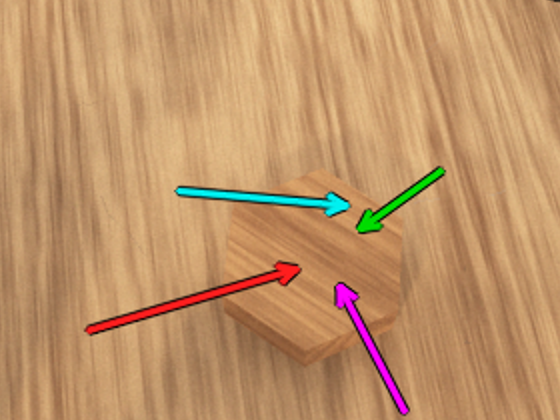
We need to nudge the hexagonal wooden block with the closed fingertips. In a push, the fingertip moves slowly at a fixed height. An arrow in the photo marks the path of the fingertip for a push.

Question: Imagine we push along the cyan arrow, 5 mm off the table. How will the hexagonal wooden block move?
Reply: It slides, and turns clockwise by about 40° (seen from above).
